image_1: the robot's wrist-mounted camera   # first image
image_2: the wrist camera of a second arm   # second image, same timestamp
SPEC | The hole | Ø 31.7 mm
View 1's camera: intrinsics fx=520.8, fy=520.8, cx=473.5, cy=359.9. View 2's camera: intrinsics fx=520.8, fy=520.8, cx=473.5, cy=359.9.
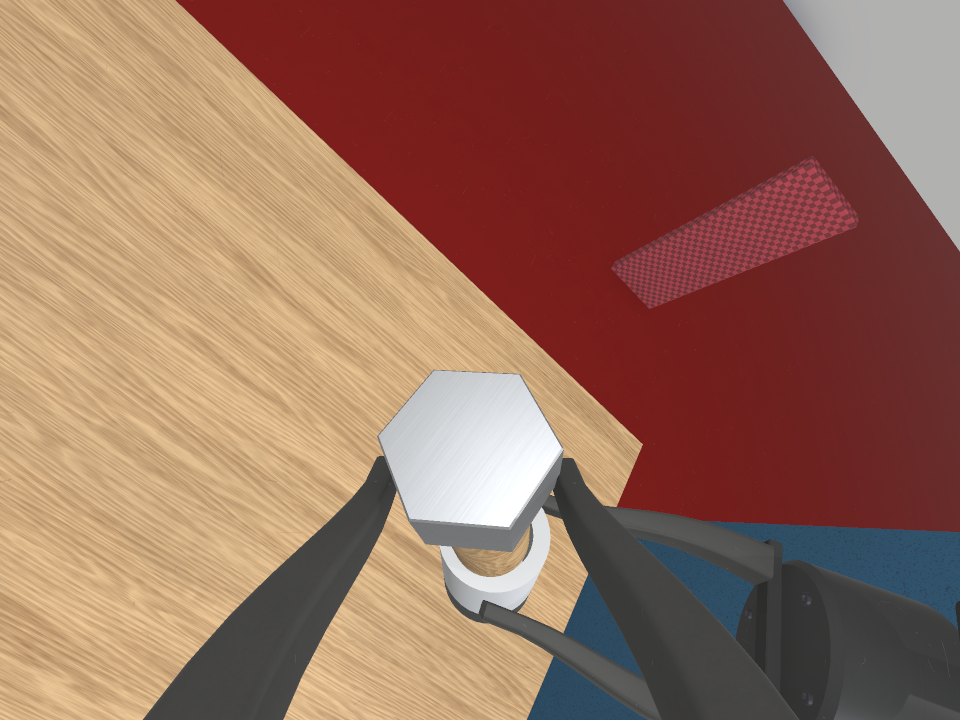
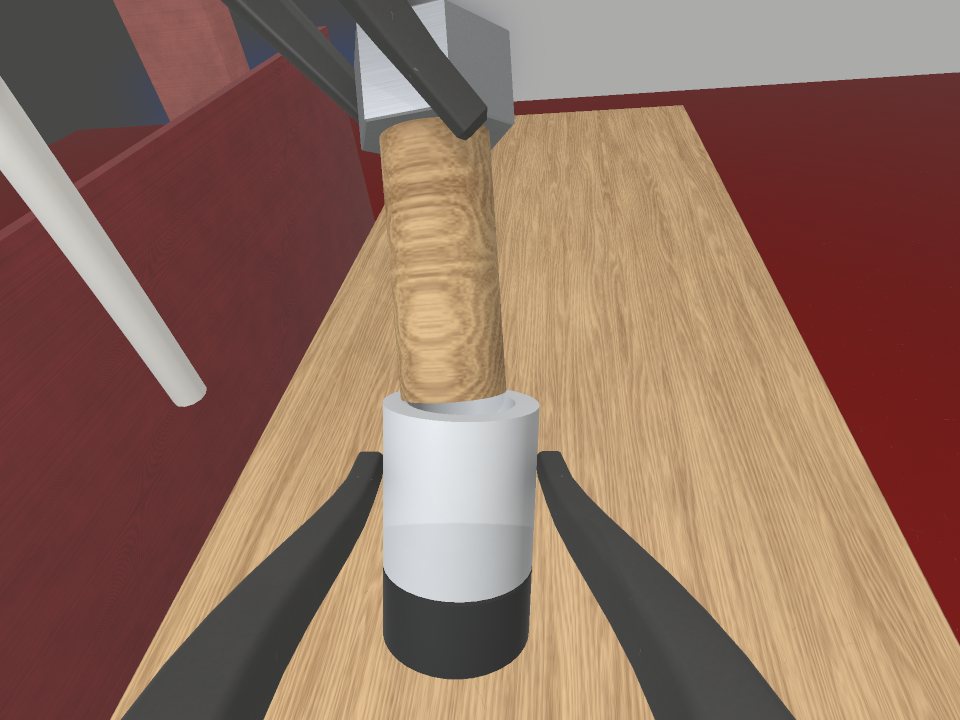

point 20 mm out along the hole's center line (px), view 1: [496, 516]
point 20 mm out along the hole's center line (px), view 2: [463, 332]
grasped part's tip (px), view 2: [453, 393]
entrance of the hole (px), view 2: [461, 401]
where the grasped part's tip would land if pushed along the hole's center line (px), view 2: [453, 400]

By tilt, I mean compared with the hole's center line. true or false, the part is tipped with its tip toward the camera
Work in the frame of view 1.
false

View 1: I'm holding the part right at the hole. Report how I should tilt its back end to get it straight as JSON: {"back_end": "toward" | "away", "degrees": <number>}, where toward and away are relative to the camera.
{"back_end": "away", "degrees": 4.7}

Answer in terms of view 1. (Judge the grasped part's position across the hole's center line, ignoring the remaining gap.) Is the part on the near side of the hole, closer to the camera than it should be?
Yes

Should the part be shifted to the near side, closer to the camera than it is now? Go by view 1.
No
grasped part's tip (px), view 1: [490, 535]
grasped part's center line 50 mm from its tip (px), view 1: [481, 499]
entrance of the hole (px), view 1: [494, 532]
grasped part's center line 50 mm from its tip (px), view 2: [440, 220]
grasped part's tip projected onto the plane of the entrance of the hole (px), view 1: [490, 537]
